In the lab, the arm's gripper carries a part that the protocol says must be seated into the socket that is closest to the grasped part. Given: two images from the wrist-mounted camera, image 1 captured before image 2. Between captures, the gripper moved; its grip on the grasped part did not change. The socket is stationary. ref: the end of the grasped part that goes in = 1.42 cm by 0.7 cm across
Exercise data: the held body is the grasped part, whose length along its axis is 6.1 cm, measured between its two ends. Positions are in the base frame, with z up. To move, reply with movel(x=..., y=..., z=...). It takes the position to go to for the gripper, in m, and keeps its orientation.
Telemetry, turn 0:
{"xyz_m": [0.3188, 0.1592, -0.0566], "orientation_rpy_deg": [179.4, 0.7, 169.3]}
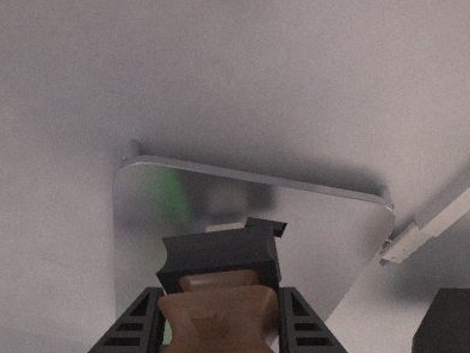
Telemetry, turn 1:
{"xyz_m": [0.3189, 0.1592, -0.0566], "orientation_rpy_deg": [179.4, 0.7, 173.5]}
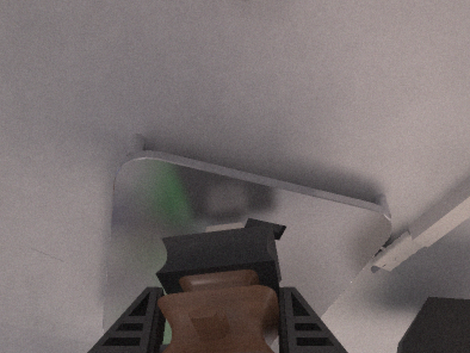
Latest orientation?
[179.4, 0.7, 173.5]

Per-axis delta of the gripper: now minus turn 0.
[0.0001, 0.0000, 0.0000]
